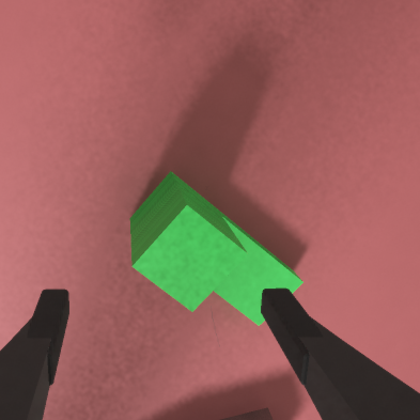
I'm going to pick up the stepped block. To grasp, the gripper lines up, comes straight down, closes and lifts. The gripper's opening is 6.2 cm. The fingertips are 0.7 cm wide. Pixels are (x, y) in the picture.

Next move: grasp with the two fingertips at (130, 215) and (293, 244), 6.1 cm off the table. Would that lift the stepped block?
No.
